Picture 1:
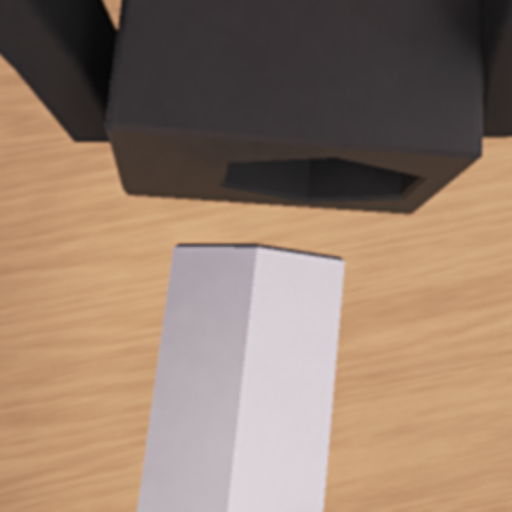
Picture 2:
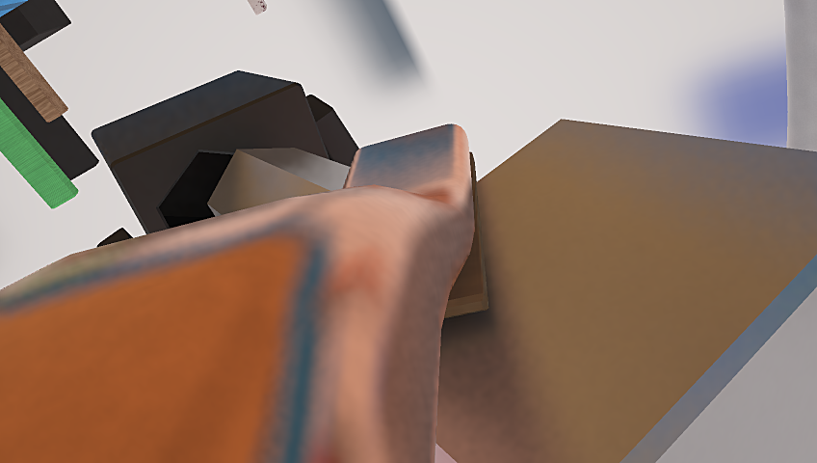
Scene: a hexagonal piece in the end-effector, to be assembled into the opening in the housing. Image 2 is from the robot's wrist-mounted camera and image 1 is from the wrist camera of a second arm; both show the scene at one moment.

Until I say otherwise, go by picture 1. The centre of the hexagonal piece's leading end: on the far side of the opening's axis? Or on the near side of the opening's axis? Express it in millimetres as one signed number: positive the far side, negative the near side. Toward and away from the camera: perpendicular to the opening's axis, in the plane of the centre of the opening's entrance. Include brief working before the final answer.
Picture 1: tip at [262, 256], opening at [320, 182]
Picture 2: tip at [265, 198], opening at [227, 210]
Let g be the gap along the axis, d the offset away from picture 1's camera, and s the offset to the right in picture 1
s ≈ -8.2 mm
In picture 1 it looks 11.6 mm out along the axis: 0.98 g + 0.21 d + 0.01 s = 11.6
In picture 2 it looks 4.5 mm out along the axis: 0.35 g - 0.9 d - 0.24 s = 4.5
Solving: g = 11.6 mm, d = 1.7 mm
So: 1.7
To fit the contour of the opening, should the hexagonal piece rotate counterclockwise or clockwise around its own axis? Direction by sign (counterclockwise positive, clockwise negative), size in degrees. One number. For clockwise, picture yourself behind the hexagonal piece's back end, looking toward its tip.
-6
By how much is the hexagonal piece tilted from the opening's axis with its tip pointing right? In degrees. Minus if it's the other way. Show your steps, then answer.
Tip at [262, 256]
30 mm back along its center line: [238, 466]
If it were straight, that would be at [246, 466]
The difference has a component of 8.1 px left
At about 7.04 px/mm, that's 8.1 / 7.04 = 1.2 mm
Its back end leans asin(1.2 / 30) = 2° that way, so its tip points right
So: 2
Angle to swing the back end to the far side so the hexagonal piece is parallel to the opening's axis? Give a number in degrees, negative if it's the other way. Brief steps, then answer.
If it were straight, the hexagonal piece would be seen about 82° from end-on
It's seen about 83° from end-on
Its back end leans 83 - 82 = 1° to the far side, so its tip points to the near side
So: -1
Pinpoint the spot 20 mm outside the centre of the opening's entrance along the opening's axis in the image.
[312, 314]
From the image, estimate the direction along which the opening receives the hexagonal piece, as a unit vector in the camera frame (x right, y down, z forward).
[0.03, -0.95, 0.31]
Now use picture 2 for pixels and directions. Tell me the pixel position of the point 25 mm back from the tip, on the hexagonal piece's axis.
[306, 222]
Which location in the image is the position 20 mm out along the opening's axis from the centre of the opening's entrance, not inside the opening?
[250, 232]
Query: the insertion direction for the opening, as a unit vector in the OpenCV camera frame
[-0.50, -0.27, 0.83]
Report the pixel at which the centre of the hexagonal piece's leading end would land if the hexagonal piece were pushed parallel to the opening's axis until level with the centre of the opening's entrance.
[251, 188]
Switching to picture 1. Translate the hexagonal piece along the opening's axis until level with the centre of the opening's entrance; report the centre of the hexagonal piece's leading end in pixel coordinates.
[267, 181]
